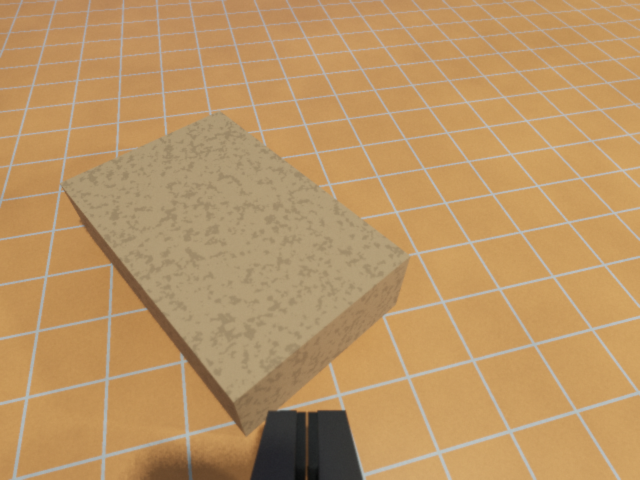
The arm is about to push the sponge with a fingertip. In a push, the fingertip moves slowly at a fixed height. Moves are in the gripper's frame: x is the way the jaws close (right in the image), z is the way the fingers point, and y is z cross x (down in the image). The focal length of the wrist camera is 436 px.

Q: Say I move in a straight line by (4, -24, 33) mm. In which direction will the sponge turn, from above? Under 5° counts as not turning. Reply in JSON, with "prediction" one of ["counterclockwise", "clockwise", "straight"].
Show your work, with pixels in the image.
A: The push goes from (306, 445) to (321, 284).
In the image, it goes mostly up.
The center of mass is at (230, 245). Projected to the push's height, it's at (227, 228).
The push's line passes right of the center of mass.
Pushing up, right of the center of mass, turns it counterclockwise.
Answer: {"prediction": "counterclockwise"}

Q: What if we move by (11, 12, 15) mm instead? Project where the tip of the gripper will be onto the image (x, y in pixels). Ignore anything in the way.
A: (349, 443)

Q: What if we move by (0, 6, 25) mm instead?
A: (307, 401)

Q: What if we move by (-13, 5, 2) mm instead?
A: (247, 462)
